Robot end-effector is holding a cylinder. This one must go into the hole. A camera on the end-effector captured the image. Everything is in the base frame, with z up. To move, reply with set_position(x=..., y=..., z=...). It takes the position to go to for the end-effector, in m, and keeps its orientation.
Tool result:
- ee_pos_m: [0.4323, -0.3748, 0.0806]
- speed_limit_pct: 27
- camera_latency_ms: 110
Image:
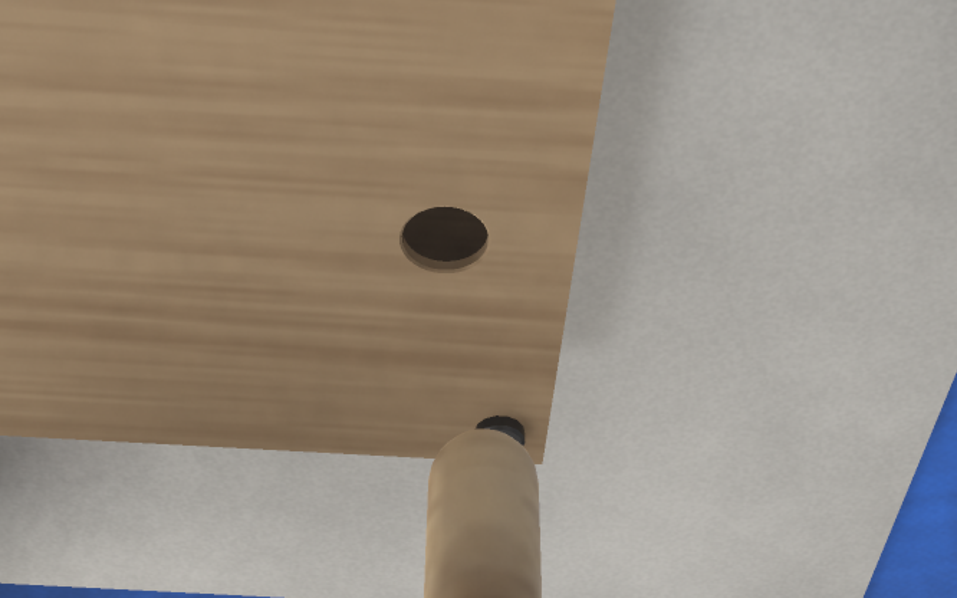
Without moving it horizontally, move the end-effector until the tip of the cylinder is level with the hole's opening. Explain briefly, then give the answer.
Now at [0.4323, -0.3748, 0.0806]
Move by [0.0000, 0.0000, -0.0353]
x: 0.4323 + 0.0000 = 0.4323
y: -0.3748 + 0.0000 = -0.3748
z: 0.0806 - 0.0353 = 0.0453
So: set_position(x=0.4323, y=-0.3748, z=0.0453)
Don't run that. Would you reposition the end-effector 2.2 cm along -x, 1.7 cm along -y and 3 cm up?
set_position(x=0.4103, y=-0.3918, z=0.1106)
